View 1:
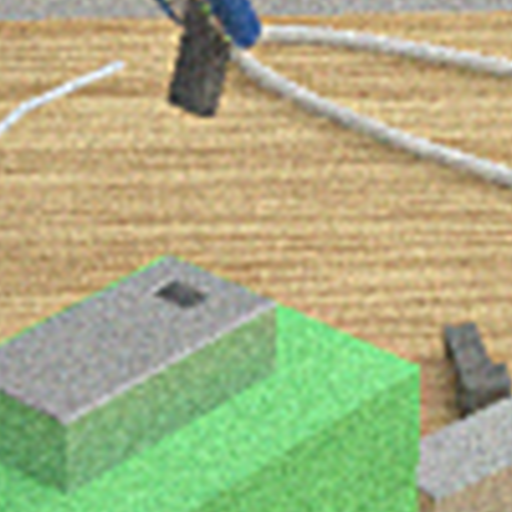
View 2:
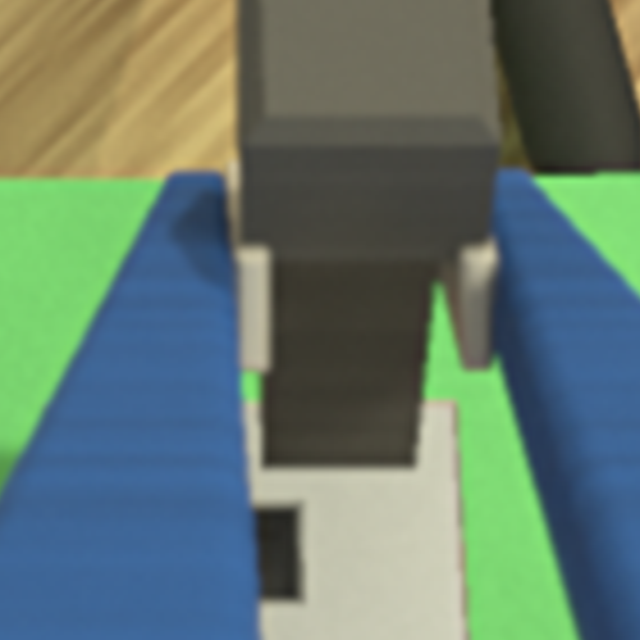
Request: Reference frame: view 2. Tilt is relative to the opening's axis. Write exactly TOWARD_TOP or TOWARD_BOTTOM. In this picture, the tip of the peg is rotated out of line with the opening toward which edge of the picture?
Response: TOWARD_BOTTOM
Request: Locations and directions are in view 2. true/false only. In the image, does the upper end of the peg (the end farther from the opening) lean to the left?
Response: true
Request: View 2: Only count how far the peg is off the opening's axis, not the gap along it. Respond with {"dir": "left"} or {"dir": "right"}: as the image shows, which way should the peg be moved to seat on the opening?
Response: {"dir": "left"}
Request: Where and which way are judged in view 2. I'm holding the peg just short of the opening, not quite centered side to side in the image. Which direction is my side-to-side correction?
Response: Leftward.
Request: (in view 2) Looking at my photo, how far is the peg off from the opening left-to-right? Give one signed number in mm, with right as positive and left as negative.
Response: +3.6 mm
